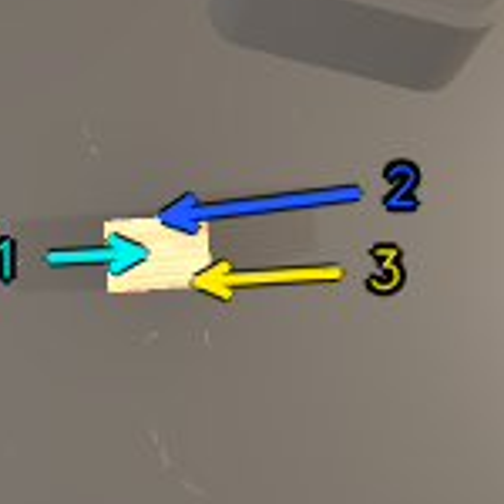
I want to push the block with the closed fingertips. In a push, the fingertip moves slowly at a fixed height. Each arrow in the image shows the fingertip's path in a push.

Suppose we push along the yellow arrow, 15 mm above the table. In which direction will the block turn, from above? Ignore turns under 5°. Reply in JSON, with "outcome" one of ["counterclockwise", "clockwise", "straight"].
{"outcome": "clockwise"}
